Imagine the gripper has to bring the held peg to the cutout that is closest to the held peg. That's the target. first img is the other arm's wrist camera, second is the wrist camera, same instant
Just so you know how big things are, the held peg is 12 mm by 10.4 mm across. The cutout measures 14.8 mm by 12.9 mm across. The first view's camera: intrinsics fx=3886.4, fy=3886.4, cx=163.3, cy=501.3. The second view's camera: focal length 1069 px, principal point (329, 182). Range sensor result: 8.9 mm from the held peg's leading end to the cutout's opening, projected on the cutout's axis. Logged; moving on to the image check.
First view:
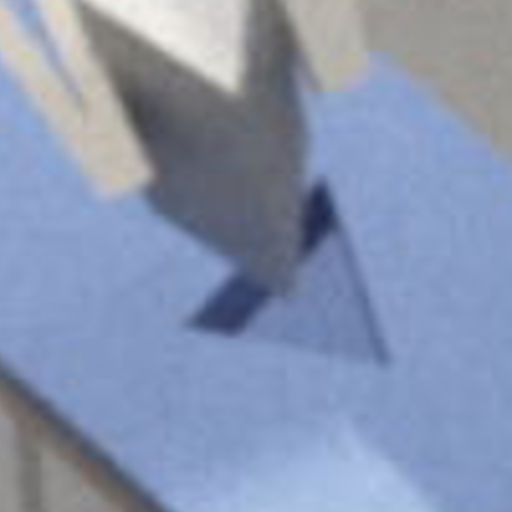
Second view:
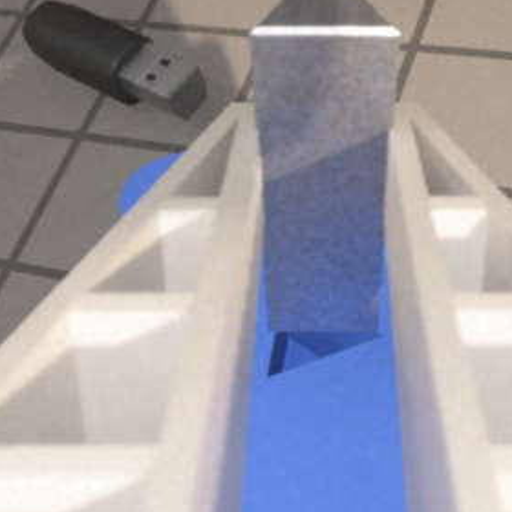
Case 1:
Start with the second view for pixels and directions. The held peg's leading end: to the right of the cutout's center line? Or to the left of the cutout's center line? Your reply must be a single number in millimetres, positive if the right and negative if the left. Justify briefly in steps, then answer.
Tip at (323, 307), cutout at (312, 328)
Gap along the axis ≈ 8.9 mm
Pushed straight in, it lands at (323, 352)
Its miss has a component of 11.0 px to the right
Scale that way ≈ 8.44 px/mm
Offset = 11.0 / 8.44 = 1.3 mm
So: 1.3
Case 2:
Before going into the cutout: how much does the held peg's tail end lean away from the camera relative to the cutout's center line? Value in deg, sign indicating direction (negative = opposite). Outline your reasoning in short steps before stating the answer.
If it were straight, the held peg would be seen about 36° from end-on
It's seen about 36° from end-on
Its tail end leans 36 - 36 = 0°
So: 0
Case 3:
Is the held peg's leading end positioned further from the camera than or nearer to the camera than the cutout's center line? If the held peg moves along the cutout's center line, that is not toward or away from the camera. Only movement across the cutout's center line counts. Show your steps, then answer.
The second view: tip at (323, 307), cutout at (312, 328)
The first view: tip at (251, 217), cutout at (299, 288)
Let g be the gap along the axis, d the offset away from the second view's camera, and s the offset to the right in the second view
s ≈ 1.3 mm
In the second view it looks 2.3 mm out along the axis: 0.57 g + 0.82 d - 0.01 s = 2.3
In the first view it looks 5.4 mm out along the axis: 0.28 g - 0.94 d - 0.2 s = 5.4
Solving: g = 8.9 mm, d = -3.4 mm
So: nearer
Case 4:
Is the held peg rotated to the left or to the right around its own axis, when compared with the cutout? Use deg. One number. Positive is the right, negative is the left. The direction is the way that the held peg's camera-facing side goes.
-23
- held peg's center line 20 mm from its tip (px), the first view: (224, 124)
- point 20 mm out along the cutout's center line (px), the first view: (278, 203)
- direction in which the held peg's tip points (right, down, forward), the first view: [0.10, 0.22, 0.97]
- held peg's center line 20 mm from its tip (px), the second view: (323, 187)
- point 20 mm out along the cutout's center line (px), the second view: (310, 220)
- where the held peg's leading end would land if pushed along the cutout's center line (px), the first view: (261, 255)
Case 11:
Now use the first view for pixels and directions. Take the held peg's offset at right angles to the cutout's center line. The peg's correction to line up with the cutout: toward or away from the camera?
Toward
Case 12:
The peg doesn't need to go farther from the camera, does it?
No, it doesn't.
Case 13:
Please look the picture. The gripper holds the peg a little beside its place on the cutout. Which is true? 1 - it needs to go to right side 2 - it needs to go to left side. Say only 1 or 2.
1
